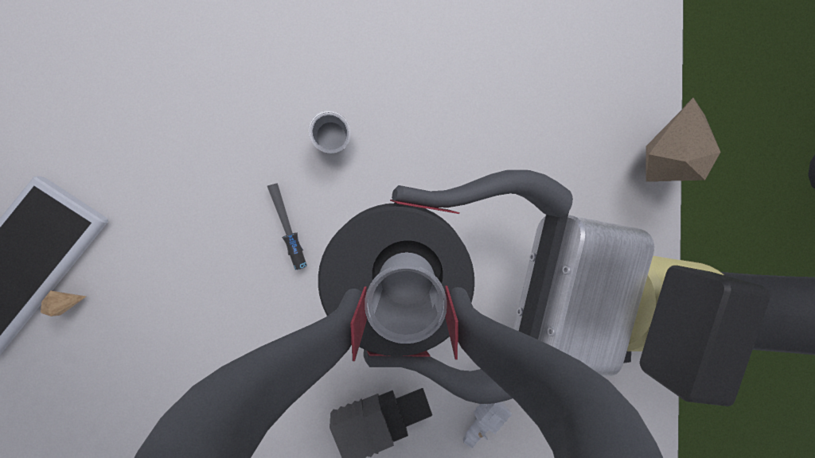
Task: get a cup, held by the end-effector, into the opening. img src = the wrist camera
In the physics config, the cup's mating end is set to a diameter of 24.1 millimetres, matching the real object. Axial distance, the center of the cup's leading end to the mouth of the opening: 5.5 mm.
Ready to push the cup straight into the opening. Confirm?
Yes. It's lined up and straight, so guide it straight in.
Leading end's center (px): (406, 279)
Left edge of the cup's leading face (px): (379, 278)
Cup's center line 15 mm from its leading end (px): (406, 291)
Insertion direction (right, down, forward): [-0.01, -0.19, 0.98]
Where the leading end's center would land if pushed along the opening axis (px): (406, 275)
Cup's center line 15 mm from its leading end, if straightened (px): (406, 291)
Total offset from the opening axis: 0.4 mm
